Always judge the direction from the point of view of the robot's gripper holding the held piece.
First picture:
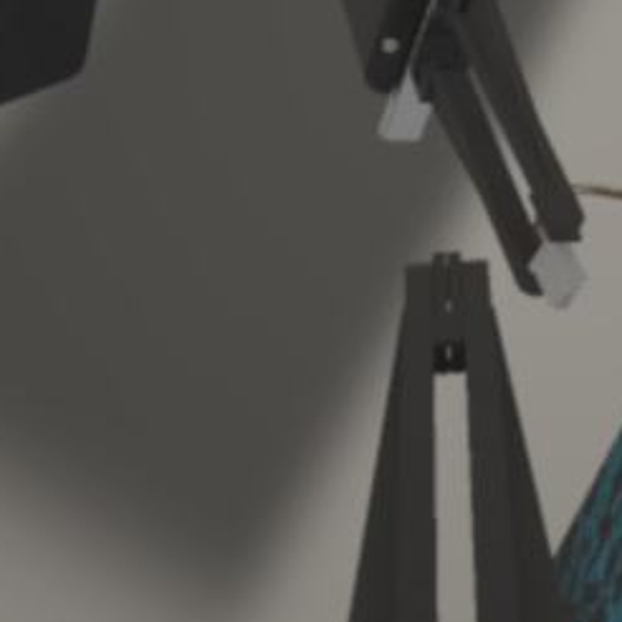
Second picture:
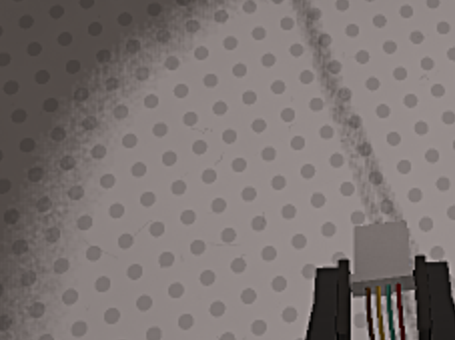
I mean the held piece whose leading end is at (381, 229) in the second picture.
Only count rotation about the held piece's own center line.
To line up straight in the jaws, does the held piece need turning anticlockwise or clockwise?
clockwise
